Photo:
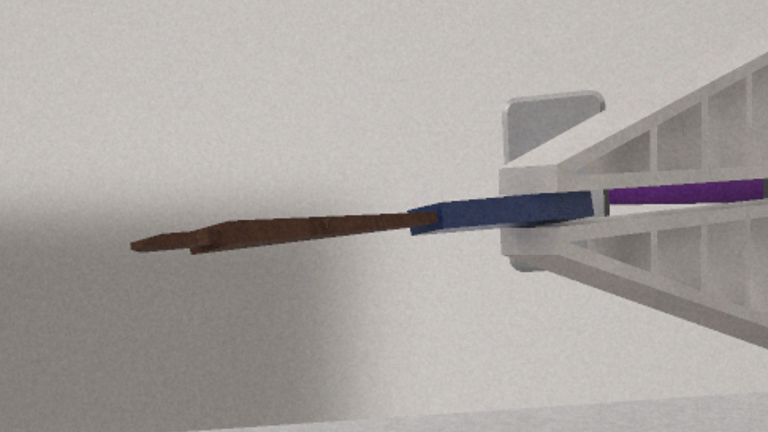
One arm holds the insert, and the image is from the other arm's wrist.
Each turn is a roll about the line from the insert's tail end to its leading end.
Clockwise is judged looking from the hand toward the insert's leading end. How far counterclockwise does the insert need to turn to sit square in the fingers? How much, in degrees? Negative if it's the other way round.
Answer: 8.9
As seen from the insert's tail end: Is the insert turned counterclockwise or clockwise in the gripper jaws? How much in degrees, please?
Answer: clockwise, 8.9°
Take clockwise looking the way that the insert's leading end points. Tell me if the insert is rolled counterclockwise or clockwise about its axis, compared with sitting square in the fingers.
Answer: clockwise
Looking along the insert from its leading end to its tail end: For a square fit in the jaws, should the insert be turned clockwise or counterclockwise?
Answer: clockwise
